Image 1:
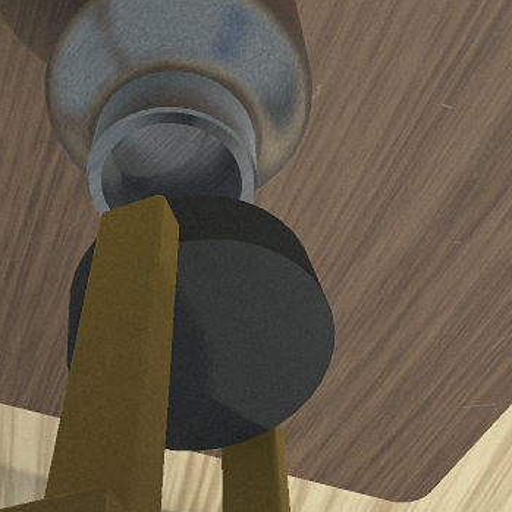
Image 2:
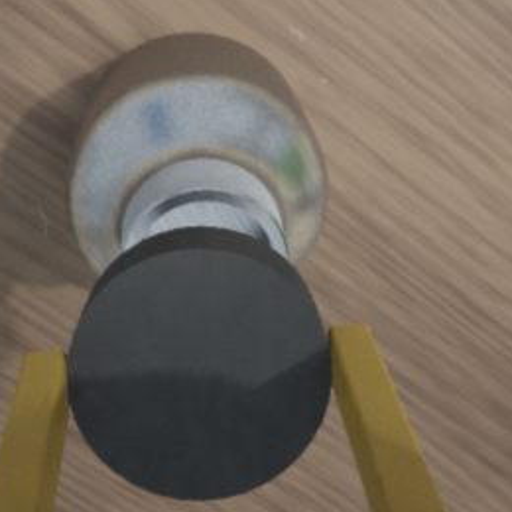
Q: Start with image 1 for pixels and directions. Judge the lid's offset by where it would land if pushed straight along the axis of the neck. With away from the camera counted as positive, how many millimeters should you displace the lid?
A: 5.2 mm
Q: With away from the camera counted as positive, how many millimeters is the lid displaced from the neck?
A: -5.2 mm
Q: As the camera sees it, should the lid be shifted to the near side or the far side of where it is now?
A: the far side
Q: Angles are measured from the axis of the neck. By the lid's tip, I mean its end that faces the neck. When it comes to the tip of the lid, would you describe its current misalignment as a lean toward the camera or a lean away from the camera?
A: Away
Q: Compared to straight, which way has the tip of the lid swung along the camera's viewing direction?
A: Away from the camera
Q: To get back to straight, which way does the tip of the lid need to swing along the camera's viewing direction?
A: Toward the camera
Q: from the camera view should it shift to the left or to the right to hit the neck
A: to the left
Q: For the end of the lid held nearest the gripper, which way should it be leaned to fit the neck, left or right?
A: left
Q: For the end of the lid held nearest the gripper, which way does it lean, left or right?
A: right
